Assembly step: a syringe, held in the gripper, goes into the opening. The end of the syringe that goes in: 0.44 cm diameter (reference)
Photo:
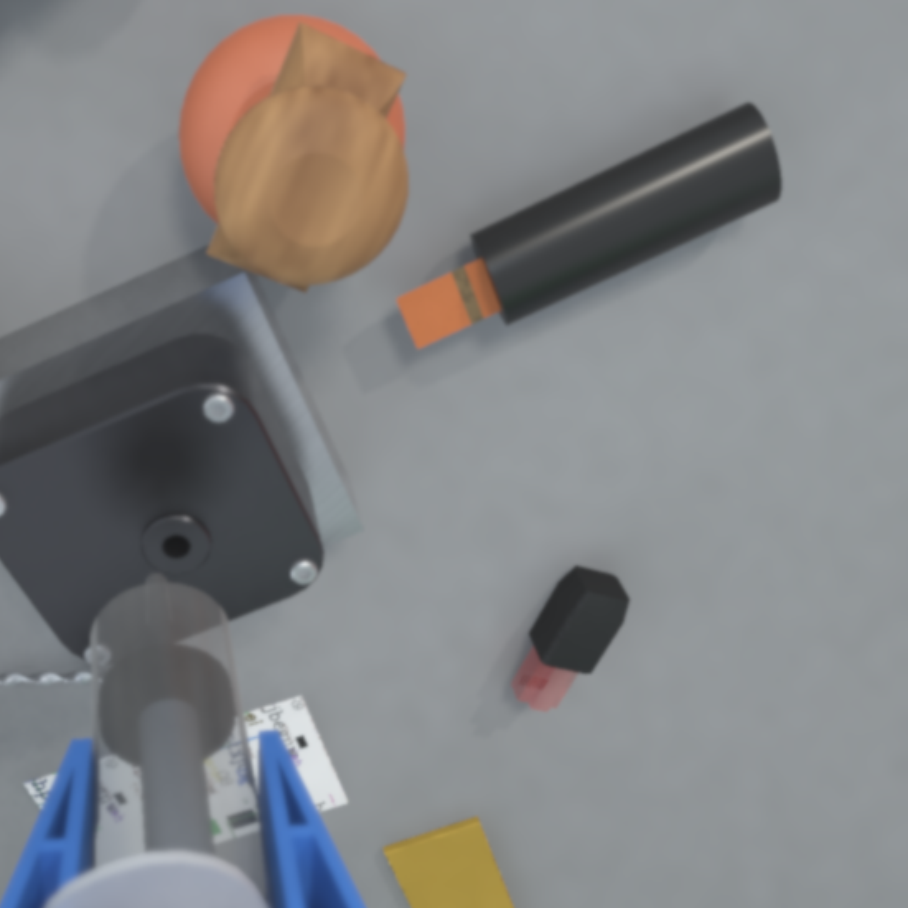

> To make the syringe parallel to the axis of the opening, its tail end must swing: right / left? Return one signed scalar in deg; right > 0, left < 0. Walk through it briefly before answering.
Tip at (156, 581)
50 mm back along its center line: (174, 791)
If it were straight, that would be at (157, 793)
The difference has a component of 17.1 px right
At about 7.22 px/mm, that's 17.1 / 7.22 = 2.4 mm
Its tail end leans asin(2.4 / 50) = 3° that way, so its tip points left
Answer: -3
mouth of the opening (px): (176, 546)
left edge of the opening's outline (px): (161, 547)
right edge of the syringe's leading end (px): (166, 580)
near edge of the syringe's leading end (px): (155, 573)
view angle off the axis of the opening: 35 degrees
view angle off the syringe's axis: 36 degrees
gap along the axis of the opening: 10.6 mm
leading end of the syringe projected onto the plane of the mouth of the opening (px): (155, 547)
